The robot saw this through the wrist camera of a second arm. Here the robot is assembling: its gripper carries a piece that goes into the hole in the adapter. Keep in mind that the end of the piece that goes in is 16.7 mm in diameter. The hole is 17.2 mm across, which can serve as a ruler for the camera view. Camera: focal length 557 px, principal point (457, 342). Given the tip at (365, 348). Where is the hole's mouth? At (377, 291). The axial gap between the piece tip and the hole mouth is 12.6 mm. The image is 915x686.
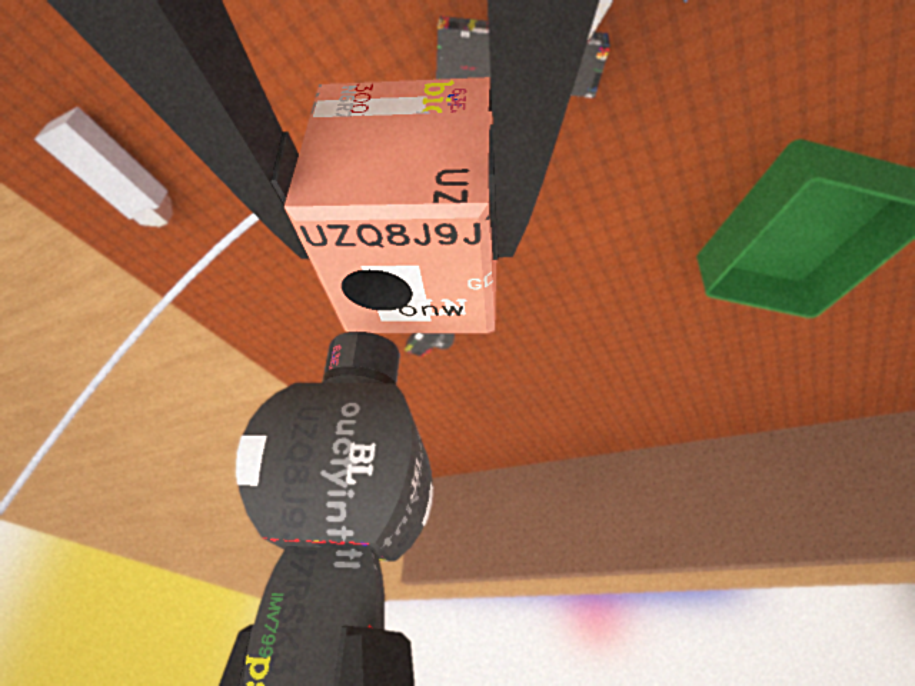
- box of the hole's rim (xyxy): [341, 269, 413, 310]
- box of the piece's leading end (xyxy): [331, 331, 398, 364]
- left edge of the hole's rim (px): (341, 285)
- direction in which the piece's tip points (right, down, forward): [0.05, -0.86, 0.50]
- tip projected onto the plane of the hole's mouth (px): (372, 304)
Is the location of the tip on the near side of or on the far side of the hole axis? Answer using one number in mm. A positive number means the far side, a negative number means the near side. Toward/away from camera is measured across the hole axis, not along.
6.2
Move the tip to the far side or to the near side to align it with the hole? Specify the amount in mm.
near side, 6.2 mm
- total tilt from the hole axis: 0°
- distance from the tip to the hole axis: 6.2 mm
